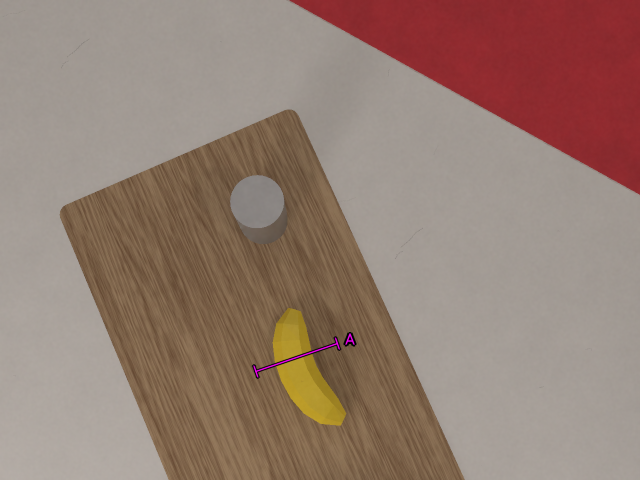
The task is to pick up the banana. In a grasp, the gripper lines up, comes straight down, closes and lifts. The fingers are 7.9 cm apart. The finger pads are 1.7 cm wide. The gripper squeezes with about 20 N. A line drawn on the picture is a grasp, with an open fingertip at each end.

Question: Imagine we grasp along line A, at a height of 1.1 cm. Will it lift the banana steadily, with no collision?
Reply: Yes
